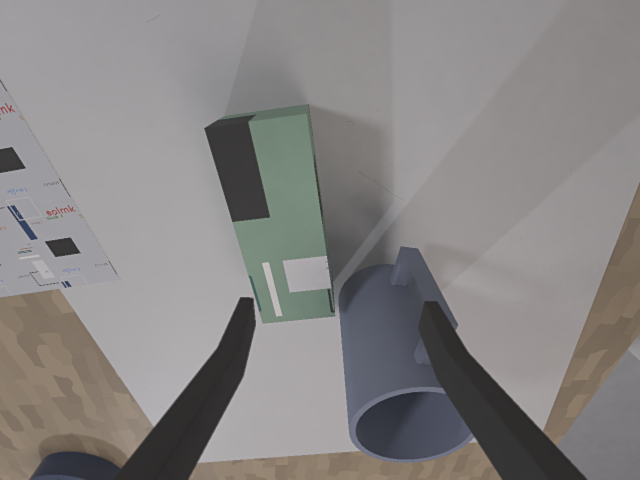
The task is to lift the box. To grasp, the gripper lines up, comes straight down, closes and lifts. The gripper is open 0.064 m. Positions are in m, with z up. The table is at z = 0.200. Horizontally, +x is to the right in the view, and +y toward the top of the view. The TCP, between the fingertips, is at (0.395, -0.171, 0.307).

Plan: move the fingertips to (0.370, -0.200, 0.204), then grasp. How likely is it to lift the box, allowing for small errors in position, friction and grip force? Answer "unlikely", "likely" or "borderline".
likely
